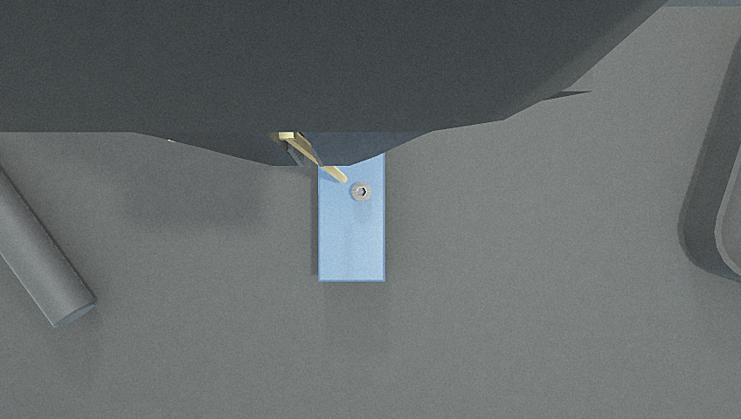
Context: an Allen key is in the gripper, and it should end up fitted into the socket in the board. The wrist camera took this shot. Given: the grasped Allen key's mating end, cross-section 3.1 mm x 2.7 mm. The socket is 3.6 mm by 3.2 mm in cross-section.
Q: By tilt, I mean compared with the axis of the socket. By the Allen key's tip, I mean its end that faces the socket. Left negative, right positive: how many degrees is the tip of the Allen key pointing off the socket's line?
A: 6°

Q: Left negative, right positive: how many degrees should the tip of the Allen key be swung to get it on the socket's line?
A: -6°

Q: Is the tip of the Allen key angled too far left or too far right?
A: Too far right

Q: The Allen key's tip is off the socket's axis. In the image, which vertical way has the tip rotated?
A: Down

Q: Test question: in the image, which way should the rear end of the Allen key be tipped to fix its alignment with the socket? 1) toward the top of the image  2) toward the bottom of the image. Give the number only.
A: 2

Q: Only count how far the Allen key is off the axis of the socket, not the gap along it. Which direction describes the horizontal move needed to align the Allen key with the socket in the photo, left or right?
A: Right

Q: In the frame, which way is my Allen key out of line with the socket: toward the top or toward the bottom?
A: top

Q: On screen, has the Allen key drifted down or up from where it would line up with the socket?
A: Up

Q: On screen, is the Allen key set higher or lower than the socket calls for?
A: higher
